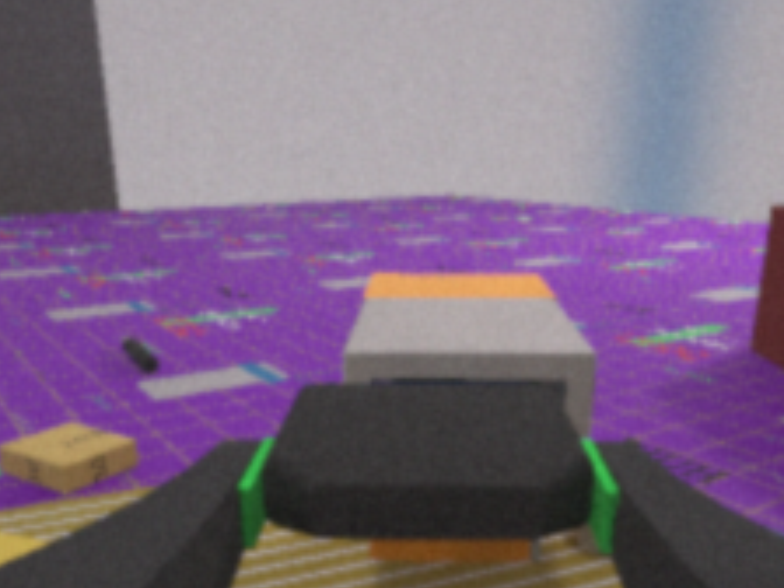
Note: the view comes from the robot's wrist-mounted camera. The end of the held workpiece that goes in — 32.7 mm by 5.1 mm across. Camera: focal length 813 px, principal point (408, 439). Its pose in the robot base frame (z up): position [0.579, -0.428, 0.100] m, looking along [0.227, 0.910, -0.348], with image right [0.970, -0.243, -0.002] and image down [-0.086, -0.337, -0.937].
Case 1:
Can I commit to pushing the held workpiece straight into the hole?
Not yet. Move the held workpiece 0.0070 m to the right and 0.0027 m further from the camera. Then guide it straight in.
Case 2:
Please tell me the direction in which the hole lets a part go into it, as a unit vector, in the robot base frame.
[0.27, 0.96, 0.00]
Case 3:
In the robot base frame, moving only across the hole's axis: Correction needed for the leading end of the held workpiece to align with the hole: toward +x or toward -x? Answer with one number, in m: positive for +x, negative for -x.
+0.0069
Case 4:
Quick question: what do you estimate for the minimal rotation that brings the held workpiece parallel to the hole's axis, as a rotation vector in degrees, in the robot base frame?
[0, 0, 0]
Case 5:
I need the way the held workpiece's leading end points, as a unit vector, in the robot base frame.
[0.26, 0.97, -0.01]
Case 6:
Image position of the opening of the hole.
(468, 395)
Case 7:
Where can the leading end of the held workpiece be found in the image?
(426, 397)
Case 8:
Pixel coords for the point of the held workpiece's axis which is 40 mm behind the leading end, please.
(427, 499)
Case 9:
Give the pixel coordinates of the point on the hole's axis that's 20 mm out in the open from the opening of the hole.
(474, 435)
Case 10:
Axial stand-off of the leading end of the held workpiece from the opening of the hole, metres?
0.0081 m
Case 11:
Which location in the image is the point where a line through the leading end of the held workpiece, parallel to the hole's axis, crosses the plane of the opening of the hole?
(426, 383)
